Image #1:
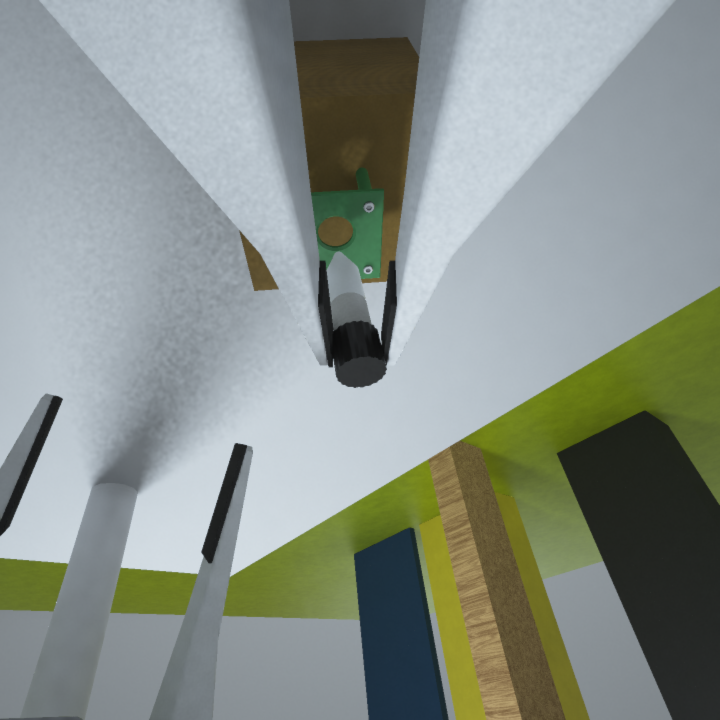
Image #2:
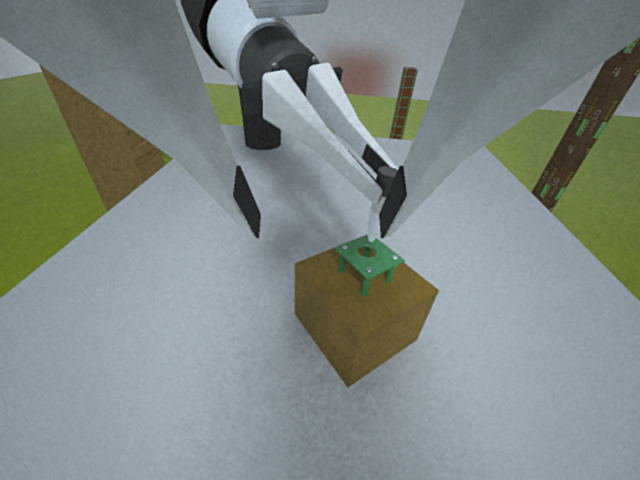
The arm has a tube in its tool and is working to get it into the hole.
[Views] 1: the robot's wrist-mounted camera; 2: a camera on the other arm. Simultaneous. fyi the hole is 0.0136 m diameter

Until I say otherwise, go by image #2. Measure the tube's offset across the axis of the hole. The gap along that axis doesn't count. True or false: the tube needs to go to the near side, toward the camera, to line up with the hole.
False

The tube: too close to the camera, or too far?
Too close

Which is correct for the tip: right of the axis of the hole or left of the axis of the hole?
Right

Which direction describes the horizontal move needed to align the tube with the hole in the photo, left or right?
Left

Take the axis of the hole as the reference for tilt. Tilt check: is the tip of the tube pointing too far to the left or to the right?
left
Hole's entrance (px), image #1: (335, 233)
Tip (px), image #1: (338, 254)
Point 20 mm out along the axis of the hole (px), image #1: (339, 266)
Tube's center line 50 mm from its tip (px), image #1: (358, 359)
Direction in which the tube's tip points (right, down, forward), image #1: [-0.15, -0.79, 0.59]
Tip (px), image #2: (370, 240)
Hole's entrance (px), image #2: (366, 250)
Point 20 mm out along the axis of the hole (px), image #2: (370, 229)
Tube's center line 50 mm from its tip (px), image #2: (388, 179)
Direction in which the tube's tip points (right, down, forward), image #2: [-0.12, 0.78, 0.61]
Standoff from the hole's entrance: 10.9 mm
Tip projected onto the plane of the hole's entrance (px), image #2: (368, 251)
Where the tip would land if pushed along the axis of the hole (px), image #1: (336, 237)

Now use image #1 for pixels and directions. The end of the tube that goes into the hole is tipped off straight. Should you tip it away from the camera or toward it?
away

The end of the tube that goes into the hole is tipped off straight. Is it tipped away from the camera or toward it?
toward
